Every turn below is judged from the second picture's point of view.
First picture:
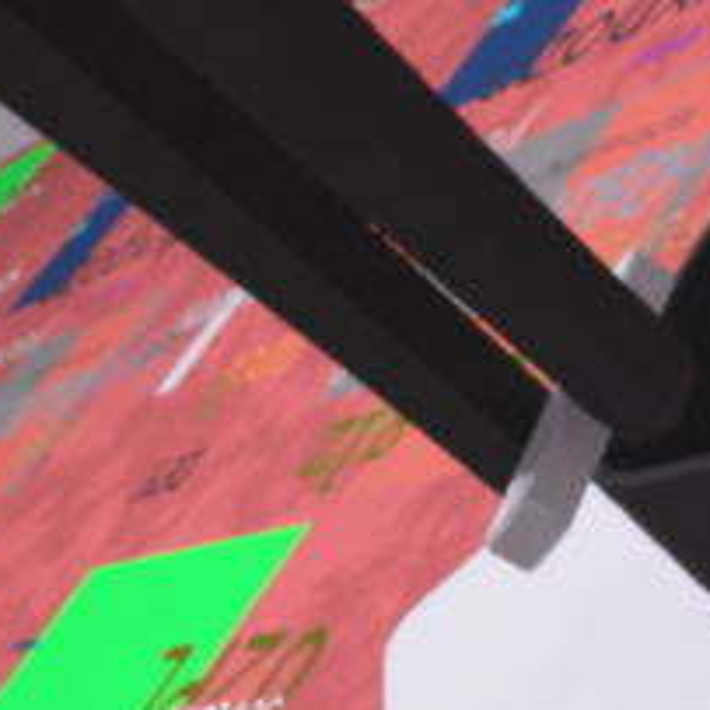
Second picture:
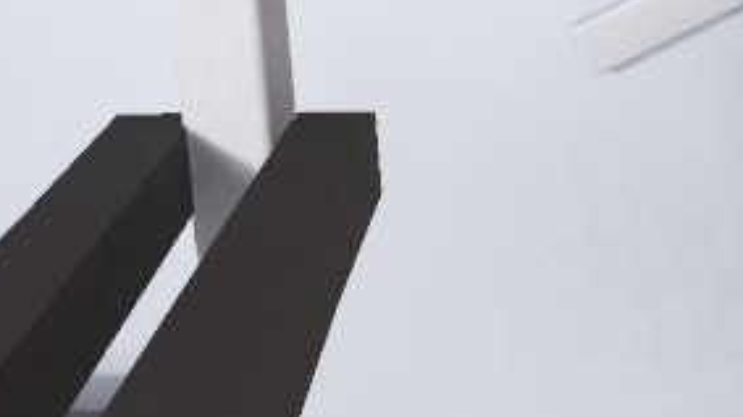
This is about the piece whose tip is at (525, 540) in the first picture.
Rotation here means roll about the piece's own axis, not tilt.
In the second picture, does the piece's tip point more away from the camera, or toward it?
away

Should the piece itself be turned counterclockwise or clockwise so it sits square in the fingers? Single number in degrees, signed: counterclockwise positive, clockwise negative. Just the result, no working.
18.3
